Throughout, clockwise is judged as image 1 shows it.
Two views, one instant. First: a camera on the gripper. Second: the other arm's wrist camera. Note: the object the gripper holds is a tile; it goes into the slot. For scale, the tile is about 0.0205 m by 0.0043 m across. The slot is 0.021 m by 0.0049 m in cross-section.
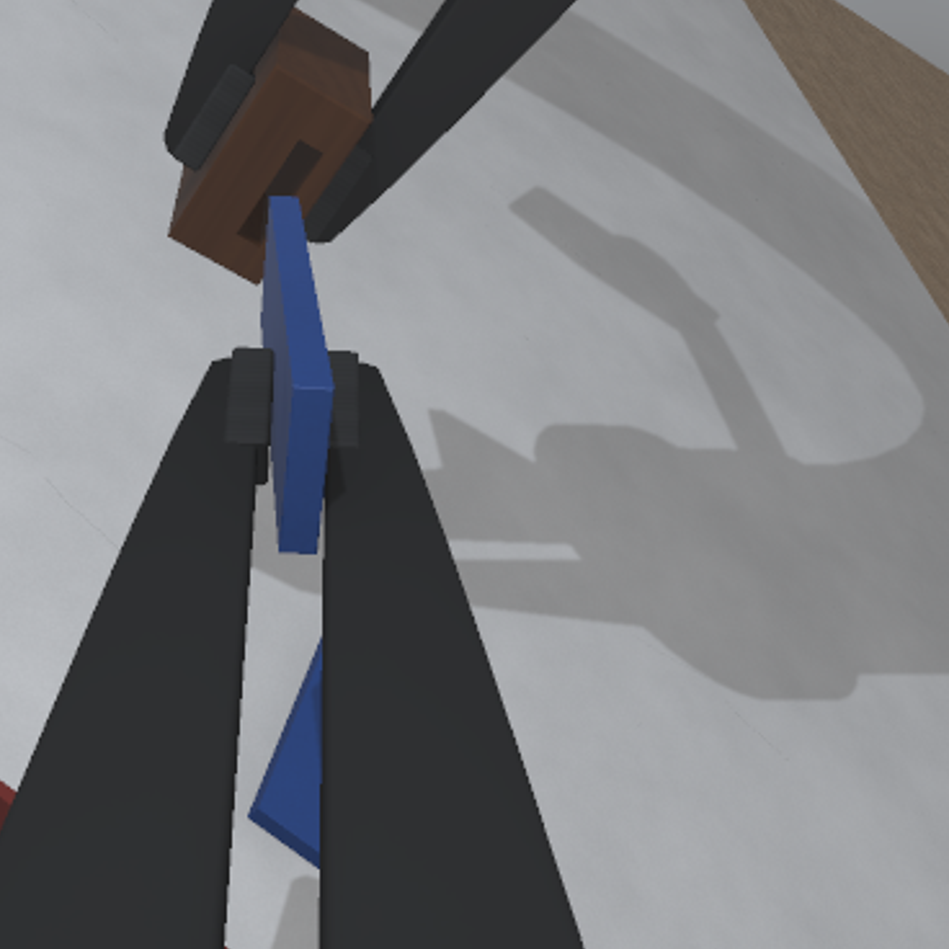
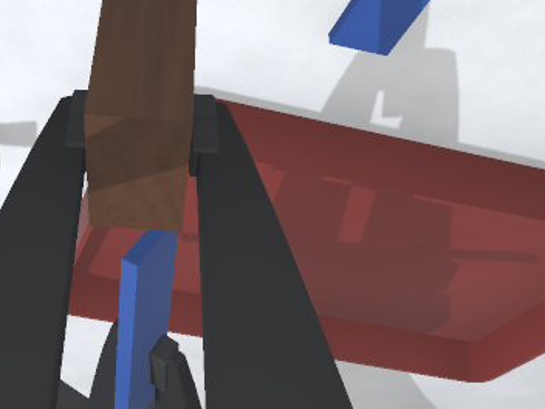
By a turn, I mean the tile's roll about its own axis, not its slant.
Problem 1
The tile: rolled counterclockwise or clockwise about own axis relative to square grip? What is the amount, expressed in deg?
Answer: 2.5 degrees clockwise
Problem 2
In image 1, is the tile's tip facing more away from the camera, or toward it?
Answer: Away
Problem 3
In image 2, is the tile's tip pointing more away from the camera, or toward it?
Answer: Toward
